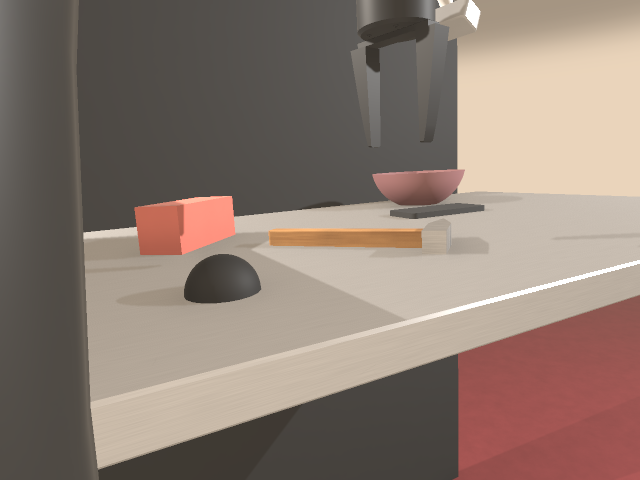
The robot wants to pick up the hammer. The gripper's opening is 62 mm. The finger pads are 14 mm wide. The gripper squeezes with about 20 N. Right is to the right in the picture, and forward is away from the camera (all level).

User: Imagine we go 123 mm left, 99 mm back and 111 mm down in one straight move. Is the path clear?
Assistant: No.
